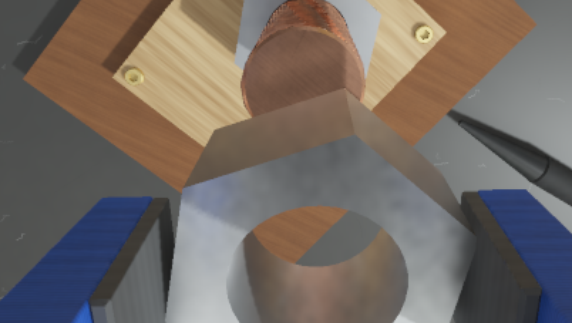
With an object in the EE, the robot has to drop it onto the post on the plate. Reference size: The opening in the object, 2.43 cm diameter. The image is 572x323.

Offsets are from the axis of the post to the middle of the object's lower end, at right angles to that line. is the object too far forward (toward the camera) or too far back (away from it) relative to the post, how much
too far back, 18 mm
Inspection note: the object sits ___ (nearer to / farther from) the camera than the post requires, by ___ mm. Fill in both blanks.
Farther from, 18 mm
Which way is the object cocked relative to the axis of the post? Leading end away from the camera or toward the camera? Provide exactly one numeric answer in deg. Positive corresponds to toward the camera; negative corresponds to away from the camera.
0
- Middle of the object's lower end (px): (316,207)
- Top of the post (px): (303,88)
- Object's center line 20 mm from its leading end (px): (317,284)
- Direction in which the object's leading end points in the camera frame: [-0.03, -0.31, 0.95]
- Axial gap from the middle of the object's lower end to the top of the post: 12 mm
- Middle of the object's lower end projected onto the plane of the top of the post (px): (316,176)
